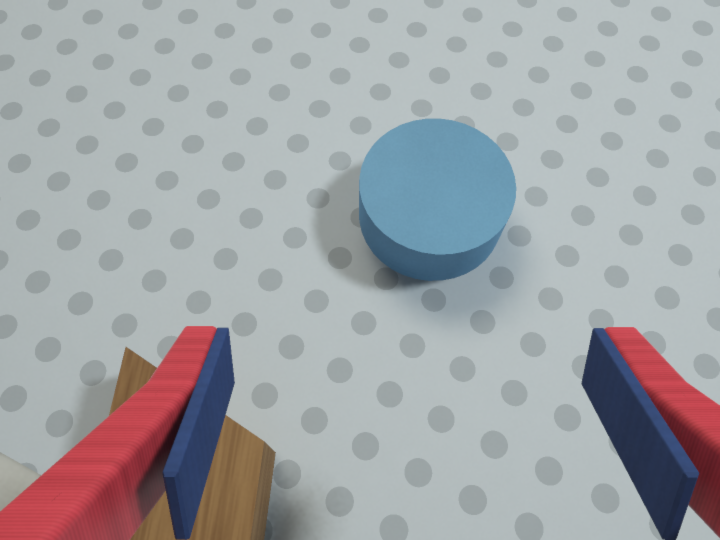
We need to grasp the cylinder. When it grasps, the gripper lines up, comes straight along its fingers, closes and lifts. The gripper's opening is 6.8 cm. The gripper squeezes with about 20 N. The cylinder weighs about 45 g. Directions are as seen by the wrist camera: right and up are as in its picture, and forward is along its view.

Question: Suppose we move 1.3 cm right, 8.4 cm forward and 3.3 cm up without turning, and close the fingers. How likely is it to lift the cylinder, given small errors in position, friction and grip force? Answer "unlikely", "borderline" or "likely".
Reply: borderline

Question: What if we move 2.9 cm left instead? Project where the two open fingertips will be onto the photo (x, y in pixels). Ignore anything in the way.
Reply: [80, 355] and [434, 355]
